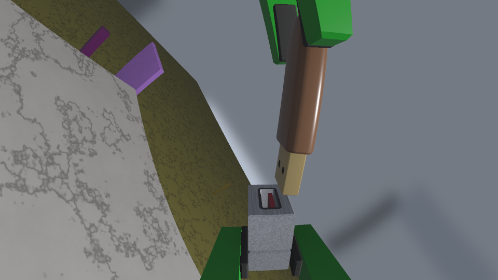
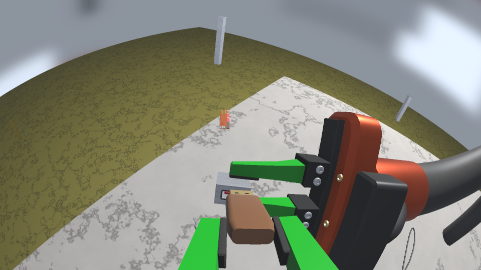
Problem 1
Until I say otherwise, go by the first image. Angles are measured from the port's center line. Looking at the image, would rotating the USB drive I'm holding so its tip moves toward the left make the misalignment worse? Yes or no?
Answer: Yes

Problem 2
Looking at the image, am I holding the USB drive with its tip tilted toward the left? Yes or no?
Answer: Yes

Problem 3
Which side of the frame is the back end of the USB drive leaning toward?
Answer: Right

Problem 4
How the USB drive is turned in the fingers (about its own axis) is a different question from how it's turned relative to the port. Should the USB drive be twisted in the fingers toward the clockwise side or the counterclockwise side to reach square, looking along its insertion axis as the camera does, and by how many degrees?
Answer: the counterclockwise side, 5 degrees

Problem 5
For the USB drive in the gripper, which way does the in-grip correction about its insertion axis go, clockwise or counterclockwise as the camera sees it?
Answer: counterclockwise

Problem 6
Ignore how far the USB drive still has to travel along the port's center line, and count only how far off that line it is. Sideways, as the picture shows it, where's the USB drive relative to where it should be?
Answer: Too far right

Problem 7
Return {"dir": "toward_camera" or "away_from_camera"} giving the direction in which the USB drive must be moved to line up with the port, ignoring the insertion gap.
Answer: {"dir": "away_from_camera"}

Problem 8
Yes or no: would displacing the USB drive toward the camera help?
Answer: No
